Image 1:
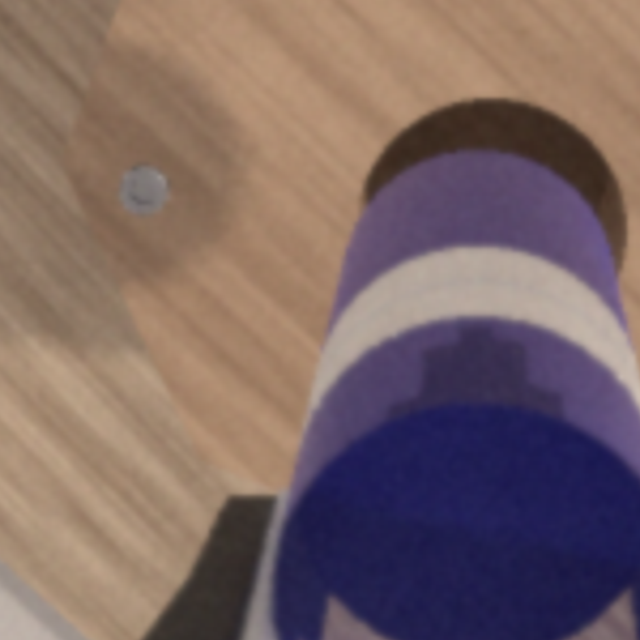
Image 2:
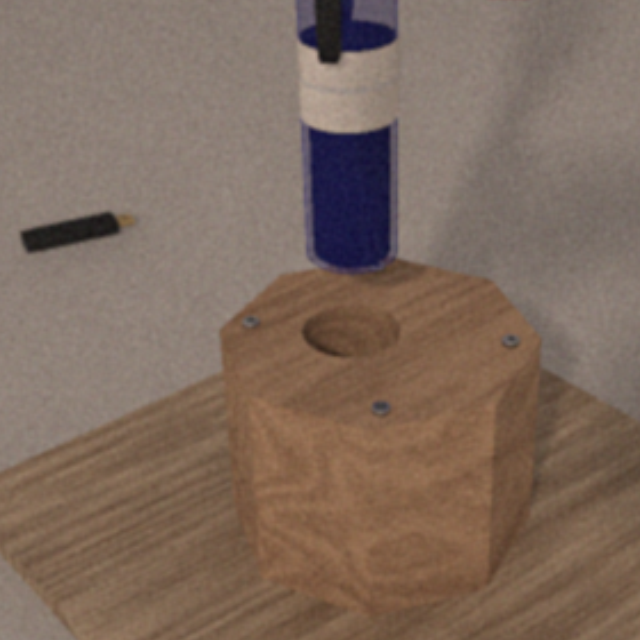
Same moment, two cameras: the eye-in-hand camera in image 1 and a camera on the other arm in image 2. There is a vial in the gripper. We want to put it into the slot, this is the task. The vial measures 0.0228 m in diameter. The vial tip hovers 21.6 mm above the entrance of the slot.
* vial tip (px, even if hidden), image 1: (477, 281)
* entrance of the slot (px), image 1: (491, 232)
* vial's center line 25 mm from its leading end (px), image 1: (477, 359)
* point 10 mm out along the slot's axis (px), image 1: (491, 256)
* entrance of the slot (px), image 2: (351, 330)
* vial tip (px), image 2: (352, 254)
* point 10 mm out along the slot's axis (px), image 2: (350, 297)
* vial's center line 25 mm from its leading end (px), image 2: (350, 162)
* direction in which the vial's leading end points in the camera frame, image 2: [0.02, 0.87, 0.49]
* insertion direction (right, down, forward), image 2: [0.02, 0.87, 0.49]
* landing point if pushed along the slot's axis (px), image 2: (353, 328)
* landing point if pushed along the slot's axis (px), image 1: (477, 227)

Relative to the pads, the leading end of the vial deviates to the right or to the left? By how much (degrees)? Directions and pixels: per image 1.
0.0 deg
